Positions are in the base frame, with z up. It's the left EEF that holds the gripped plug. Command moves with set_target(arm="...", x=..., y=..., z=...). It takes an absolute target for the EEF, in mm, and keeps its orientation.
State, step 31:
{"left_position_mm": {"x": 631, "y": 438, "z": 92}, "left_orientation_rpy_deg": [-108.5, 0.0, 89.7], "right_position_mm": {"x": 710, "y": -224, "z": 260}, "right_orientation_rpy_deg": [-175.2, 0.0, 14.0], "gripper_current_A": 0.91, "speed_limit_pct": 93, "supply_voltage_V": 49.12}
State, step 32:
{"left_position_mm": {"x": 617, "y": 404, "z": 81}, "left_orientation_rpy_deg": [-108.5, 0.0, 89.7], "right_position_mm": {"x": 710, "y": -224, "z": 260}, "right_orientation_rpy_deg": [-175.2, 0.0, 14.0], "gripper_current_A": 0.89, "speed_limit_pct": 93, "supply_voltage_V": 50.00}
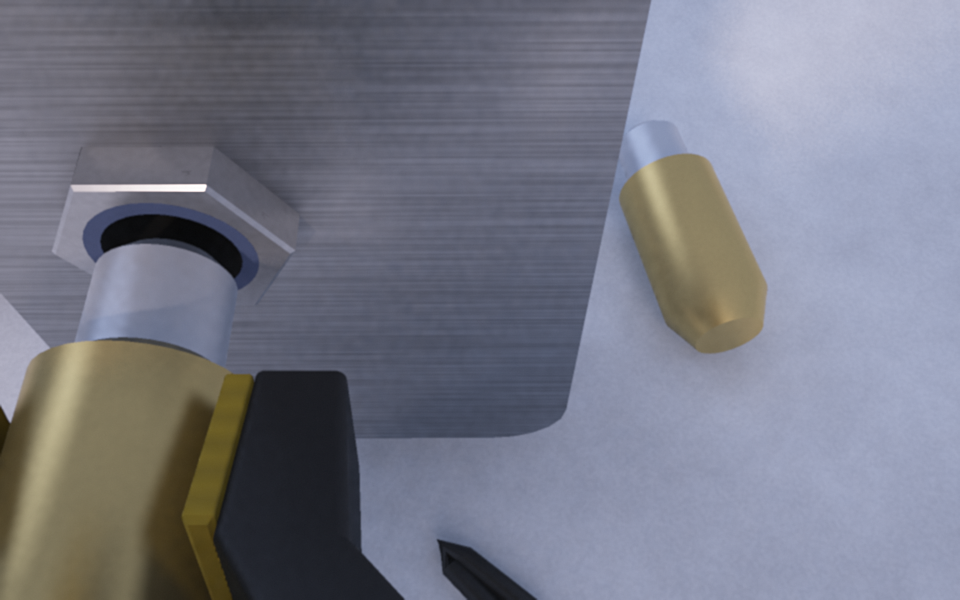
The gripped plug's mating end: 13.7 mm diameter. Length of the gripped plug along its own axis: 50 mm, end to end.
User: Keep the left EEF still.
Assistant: set_target(arm="left", x=617, y=404, z=81)
